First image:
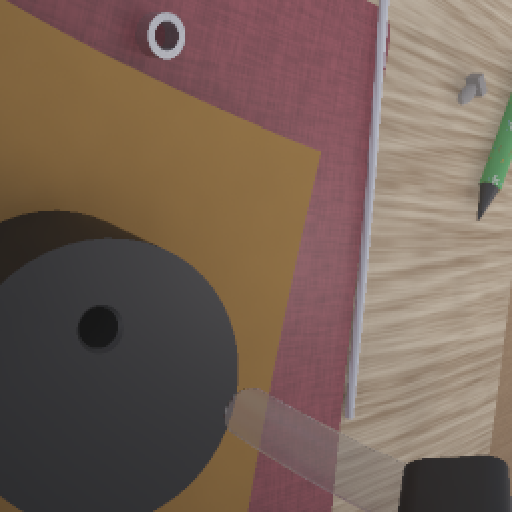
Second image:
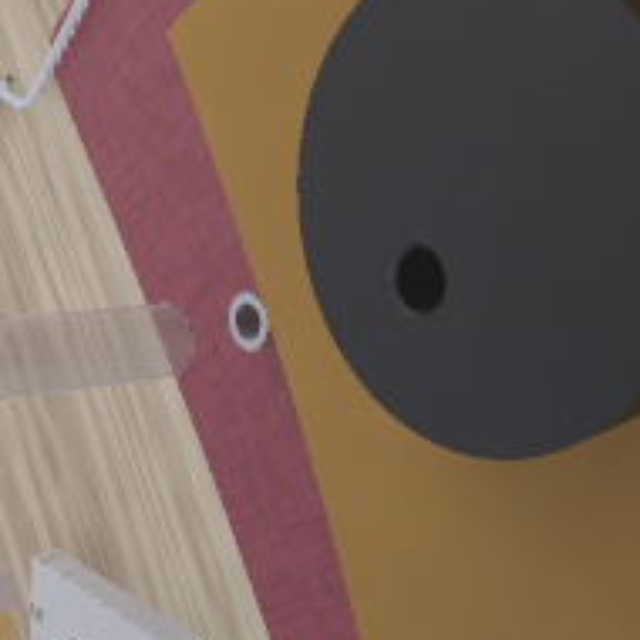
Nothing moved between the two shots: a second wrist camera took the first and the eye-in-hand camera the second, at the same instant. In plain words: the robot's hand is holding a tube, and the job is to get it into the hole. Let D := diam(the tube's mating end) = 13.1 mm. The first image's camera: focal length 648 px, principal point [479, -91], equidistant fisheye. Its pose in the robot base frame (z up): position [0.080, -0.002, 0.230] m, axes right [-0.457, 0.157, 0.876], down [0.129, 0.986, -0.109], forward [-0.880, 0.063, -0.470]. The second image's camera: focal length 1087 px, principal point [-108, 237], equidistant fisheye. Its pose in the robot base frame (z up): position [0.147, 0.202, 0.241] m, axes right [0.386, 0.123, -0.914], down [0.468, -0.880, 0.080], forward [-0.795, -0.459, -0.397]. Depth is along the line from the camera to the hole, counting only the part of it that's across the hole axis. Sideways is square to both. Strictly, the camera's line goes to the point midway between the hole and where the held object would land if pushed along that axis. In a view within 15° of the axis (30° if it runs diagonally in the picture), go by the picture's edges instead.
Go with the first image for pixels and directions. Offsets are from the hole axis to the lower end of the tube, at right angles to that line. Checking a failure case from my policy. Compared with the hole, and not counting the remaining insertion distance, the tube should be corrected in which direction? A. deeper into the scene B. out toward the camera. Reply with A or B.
A
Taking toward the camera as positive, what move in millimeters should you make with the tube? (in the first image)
-3.7 mm
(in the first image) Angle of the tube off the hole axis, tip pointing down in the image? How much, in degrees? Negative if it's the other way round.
-4
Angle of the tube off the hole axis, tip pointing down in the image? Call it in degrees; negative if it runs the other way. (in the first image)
-4
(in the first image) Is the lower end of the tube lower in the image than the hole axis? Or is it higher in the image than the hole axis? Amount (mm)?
higher, 2.4 mm
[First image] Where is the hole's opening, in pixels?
[101, 329]
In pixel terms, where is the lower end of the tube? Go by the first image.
[243, 409]
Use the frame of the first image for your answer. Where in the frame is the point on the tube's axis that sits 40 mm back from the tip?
[387, 488]
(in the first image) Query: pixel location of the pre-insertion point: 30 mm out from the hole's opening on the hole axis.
[156, 367]
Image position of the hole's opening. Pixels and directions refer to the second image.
[416, 281]
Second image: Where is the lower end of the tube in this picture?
[171, 339]
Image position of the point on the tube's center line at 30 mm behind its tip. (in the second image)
[34, 354]
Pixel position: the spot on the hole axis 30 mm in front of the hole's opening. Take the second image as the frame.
[322, 297]
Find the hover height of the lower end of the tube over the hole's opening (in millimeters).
66.8 mm
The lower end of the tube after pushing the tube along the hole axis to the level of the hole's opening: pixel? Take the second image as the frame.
[408, 297]
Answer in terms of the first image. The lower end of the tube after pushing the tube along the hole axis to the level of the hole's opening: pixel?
[97, 317]
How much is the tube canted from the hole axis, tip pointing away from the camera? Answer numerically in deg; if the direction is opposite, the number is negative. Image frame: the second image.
4
